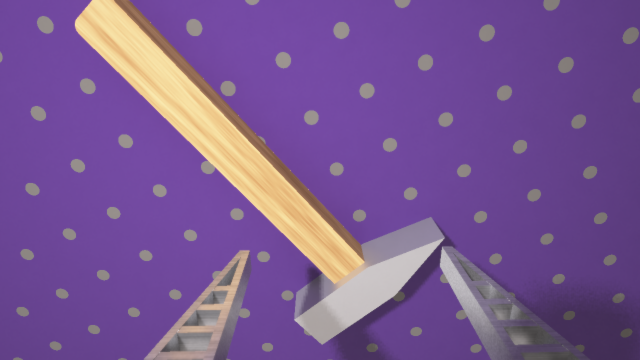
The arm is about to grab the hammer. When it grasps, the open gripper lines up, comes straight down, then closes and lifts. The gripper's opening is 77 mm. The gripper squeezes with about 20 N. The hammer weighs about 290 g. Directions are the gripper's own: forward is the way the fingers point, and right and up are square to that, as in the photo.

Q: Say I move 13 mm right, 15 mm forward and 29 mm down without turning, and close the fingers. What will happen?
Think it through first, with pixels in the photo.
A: Open fingertips: (289, 295) and (452, 291)
Their height above the table: 30 mm
Way in: clear.
Between the pads: nothing. They close 8 mm short of it.
Answer: The fingers miss it, and close on air.

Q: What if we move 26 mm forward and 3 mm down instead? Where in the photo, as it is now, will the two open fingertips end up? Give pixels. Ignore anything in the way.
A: (260, 235) and (422, 232)

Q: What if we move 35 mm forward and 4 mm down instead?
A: (263, 226) and (417, 223)
